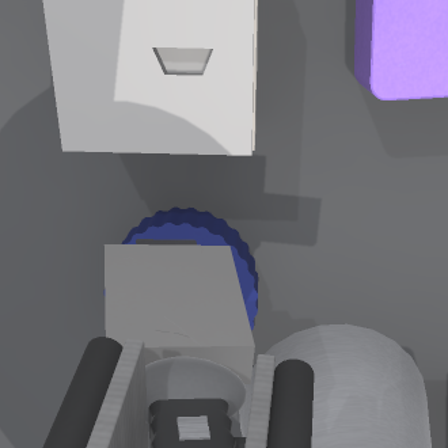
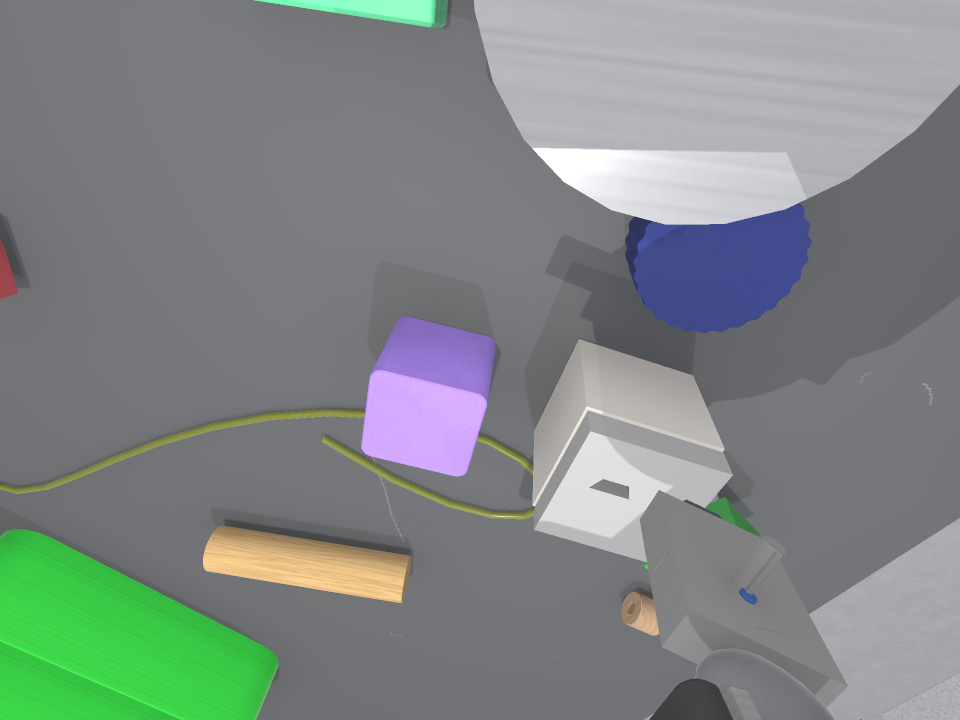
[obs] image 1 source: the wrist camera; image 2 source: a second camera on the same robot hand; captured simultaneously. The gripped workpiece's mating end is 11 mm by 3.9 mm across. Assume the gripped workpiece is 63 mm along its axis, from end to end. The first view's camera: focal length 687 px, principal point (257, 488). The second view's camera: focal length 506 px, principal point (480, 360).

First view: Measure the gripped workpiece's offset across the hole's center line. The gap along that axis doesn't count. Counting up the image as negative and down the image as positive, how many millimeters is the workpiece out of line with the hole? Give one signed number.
+27.9 mm
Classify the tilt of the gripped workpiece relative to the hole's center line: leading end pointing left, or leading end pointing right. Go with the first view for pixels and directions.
Left
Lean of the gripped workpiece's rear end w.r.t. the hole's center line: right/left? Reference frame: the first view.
Right
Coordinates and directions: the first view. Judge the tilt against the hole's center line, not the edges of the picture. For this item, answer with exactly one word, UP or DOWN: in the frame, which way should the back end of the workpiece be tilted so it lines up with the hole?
UP
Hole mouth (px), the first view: (183, 61)
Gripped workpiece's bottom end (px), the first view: (166, 248)
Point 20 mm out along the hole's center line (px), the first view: (172, 69)
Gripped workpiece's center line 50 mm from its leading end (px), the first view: (190, 433)
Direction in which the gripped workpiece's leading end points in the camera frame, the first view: [-0.15, -0.74, 0.65]
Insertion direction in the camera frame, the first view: [0.01, -0.58, 0.82]
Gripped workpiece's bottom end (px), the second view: (697, 513)
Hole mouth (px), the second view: (612, 488)
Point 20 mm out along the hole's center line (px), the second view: (621, 549)
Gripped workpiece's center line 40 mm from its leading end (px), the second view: (764, 699)
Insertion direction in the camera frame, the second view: [0.11, -0.54, 0.83]
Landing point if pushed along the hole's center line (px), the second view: (666, 417)
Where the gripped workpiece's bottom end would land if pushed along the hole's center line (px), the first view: (181, 209)
